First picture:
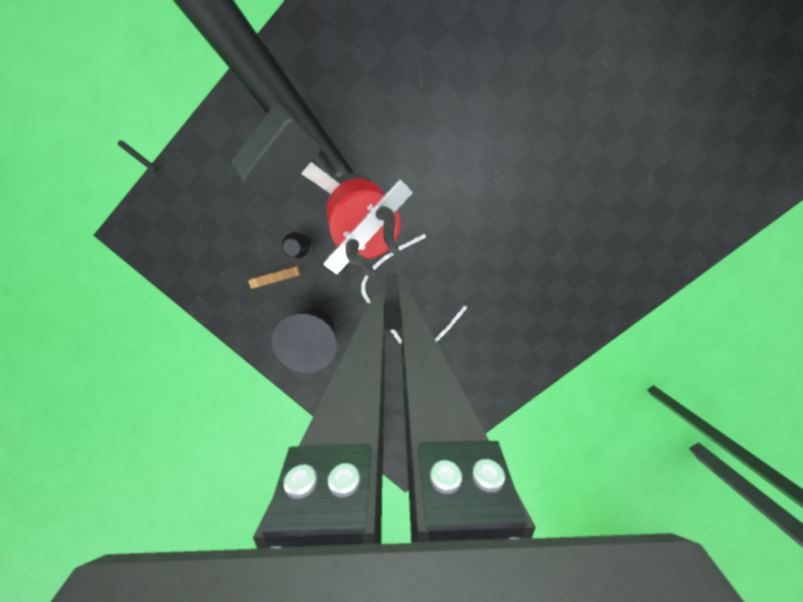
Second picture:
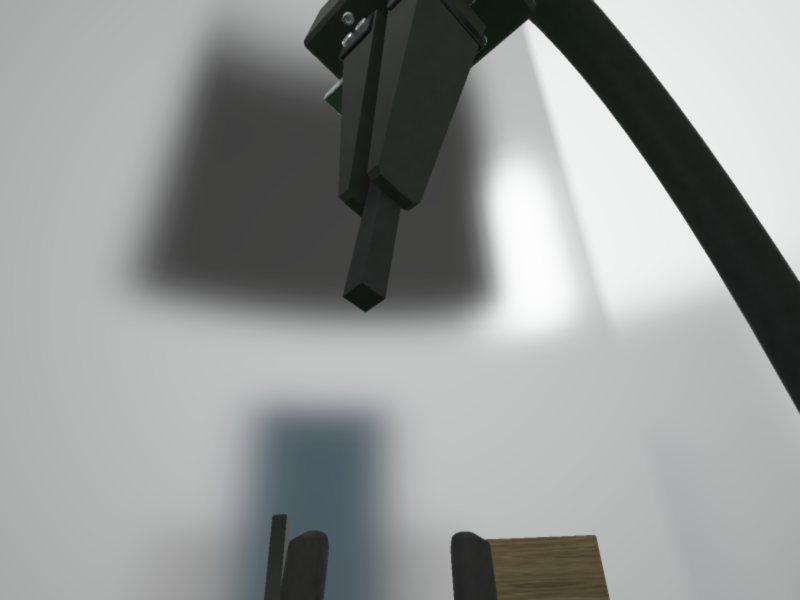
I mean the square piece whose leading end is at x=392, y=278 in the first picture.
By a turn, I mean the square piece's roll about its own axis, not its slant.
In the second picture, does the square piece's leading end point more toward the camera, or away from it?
Toward
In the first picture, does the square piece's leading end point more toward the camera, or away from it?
Away
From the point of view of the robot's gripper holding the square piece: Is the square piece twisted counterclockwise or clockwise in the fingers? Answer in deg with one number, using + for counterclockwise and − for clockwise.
-3
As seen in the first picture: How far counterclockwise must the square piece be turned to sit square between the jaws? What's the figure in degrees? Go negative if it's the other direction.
3
